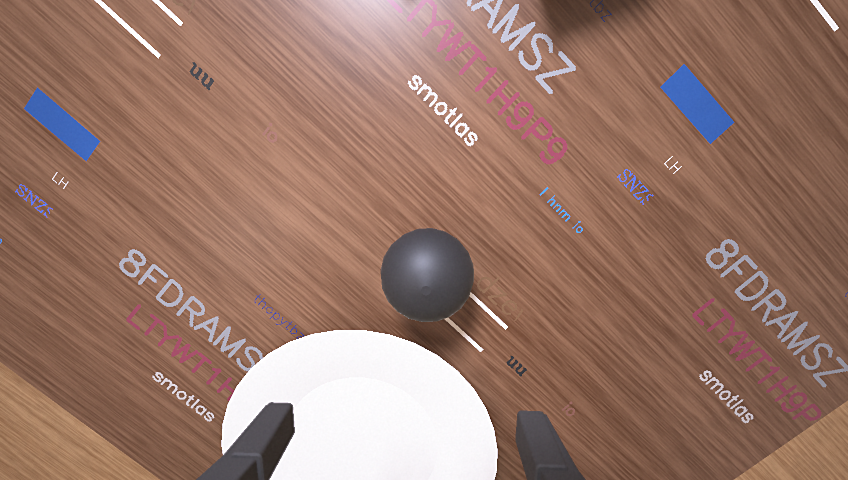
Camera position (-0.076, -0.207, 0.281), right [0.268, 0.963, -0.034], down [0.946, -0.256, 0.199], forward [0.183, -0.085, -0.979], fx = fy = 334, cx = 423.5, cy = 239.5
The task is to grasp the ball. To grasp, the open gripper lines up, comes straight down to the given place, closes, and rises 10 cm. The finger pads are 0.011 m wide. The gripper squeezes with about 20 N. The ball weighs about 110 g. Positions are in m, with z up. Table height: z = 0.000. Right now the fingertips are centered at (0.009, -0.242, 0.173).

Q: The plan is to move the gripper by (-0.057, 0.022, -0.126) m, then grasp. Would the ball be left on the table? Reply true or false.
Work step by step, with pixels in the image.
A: Open fingertips: (369, 215) and (486, 217)
Their height above the table: 0.046 m
Way in: clear.
Between the pads: nothing. They close 0.007 m to the side of it.
Answer: true

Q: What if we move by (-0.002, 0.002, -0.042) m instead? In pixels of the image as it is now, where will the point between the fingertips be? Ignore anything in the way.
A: (415, 356)

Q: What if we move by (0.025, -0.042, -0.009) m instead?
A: (327, 477)

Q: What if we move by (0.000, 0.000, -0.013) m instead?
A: (407, 398)

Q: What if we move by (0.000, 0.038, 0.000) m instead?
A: (503, 400)
